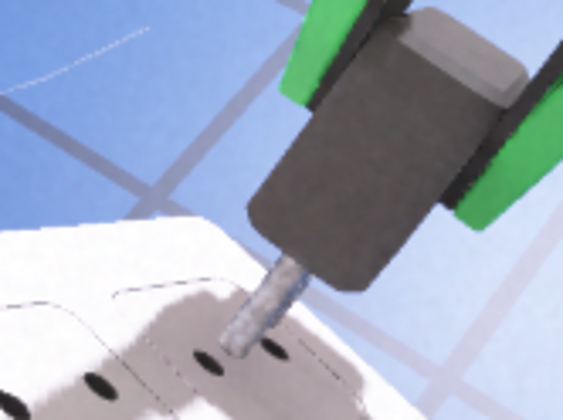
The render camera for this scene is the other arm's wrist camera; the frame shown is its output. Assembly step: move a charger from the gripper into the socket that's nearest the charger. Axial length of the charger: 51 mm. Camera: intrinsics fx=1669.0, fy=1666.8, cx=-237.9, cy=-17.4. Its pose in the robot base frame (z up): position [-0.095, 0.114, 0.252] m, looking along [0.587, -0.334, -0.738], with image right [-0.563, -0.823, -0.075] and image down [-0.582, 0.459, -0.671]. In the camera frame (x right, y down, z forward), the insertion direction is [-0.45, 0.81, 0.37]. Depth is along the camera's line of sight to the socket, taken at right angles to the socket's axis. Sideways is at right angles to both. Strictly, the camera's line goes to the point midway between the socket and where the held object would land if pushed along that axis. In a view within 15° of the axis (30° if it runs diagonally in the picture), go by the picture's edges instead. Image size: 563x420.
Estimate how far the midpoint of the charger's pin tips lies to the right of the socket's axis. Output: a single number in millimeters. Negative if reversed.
-1.3
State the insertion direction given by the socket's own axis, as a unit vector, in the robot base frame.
[0.00, 0.62, -0.78]
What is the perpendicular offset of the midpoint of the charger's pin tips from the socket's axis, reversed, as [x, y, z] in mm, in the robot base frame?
[-1.7, 0.7, 0.6]
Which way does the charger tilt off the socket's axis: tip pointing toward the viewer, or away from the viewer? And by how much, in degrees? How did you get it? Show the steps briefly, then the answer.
If it were straight, the charger would be seen about 67° from end-on
It's seen about 71° from end-on
Its rear end leans 71 - 67 = 4° away from the viewer, so its tip points toward the viewer
Answer: 4° toward
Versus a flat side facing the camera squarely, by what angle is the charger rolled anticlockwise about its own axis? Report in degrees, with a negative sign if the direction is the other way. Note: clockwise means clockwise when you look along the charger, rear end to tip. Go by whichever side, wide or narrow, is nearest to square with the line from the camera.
-3
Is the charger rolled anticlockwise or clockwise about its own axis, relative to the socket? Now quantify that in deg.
15° anticlockwise
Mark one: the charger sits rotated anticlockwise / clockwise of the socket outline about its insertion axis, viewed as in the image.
anticlockwise
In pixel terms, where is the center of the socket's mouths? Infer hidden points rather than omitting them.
x=242, y=356
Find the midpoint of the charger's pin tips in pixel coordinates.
x=246, y=334
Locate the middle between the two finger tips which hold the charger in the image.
x=414, y=114
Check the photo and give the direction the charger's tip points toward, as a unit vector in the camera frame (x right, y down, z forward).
[-0.48, 0.82, 0.31]
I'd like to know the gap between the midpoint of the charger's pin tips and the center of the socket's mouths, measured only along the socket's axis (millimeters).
2.3
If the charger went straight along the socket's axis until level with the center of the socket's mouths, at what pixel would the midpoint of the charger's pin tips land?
x=236, y=346
